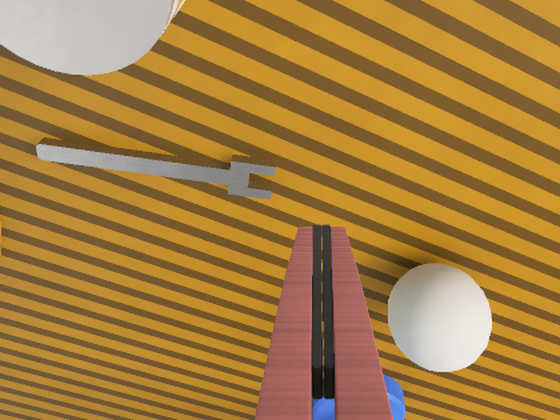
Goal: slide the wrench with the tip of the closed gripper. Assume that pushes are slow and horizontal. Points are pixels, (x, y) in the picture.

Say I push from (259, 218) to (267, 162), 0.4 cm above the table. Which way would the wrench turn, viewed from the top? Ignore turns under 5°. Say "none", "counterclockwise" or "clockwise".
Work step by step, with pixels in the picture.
In the picture, it goes mostly up.
The center of mass is at (169, 166).
The push's line passes right of the center of mass.
Pushing up, right of the center of mass, turns it counterclockwise.
Answer: counterclockwise
